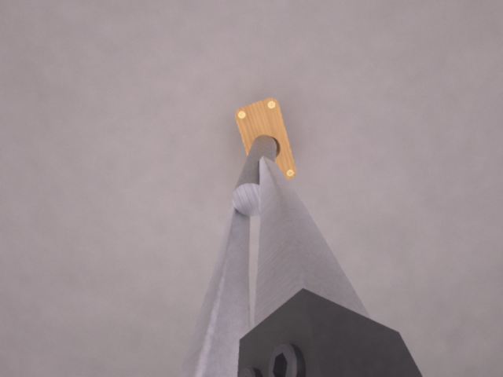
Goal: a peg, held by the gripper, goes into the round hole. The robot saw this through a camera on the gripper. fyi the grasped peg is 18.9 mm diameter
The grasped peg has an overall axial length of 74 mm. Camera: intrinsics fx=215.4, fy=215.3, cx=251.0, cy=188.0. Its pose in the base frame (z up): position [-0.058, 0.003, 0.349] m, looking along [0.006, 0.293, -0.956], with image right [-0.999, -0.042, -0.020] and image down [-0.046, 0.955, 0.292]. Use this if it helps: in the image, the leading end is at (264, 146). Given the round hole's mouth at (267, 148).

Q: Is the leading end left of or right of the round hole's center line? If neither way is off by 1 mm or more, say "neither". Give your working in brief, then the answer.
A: Leading end at (264, 146), round hole at (267, 148)
Gap along the axis ≈ 4.2 mm
Pushed straight in, it lands at (264, 146)
Its miss has a component of 4.0 px left
Scale that way ≈ 1.27 px/mm
Offset = 4.0 / 1.27 = 3.1 mm
Answer: Left

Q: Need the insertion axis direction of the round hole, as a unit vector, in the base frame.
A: [0.00, 0.00, -1.00]

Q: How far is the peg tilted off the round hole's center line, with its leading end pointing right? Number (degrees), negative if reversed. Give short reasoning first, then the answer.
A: Leading end at (264, 146)
50 mm back along its center line: (257, 177)
If it were straight, that would be at (267, 156)
The difference has a component of 10.1 px left
At about 1.79 px/mm, that's 10.1 / 1.79 = 5.6 mm
Its rear end leans asin(5.6 / 50) = 6° that way, so its leading end points right
Answer: +6

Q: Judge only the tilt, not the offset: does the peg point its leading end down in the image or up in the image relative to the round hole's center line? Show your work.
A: Leading end at (264, 146)
50 mm back along its center line: (257, 177)
If it were straight, that would be at (267, 156)
The difference has a component of 21.0 px down in the image
At about 1.76 px/mm, that's 21.0 / 1.76 = 11.9 mm
Its rear end leans asin(11.9 / 50) = 14° that way, so its leading end points up in the image
Answer: Up

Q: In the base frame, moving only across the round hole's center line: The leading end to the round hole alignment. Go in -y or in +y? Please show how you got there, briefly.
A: Move right ≈ 3.1 mm, along [-1.00, -0.04, 0.00]
Move down in the image ≈ 1.9 mm, along [-0.04, 1.00, 0.00]
y: 3.1 × -0.04 + 1.9 × 1.0 = 1.8 mm
Answer: +y

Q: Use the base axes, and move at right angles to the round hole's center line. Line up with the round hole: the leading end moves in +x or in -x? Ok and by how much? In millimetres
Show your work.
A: Move right ≈ 3.1 mm, along [-1.00, -0.04, 0.00]
Move down in the image ≈ 1.9 mm, along [-0.04, 1.00, 0.00]
x: 3.1 × -1.0 + 1.9 × -0.04 = -3.2 mm
Answer: -x, 3.2 mm

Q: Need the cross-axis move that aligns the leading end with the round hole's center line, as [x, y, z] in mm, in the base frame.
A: [-3.2, 1.8, 0.0]
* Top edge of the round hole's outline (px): (268, 136)
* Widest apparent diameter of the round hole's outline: 25 px
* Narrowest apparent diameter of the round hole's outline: 24 px
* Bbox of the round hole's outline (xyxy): [255, 136, 280, 161]
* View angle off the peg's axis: 20°
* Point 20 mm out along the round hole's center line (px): (269, 152)
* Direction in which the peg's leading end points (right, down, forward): [0.13, -0.51, 0.85]
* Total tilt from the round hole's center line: 15°
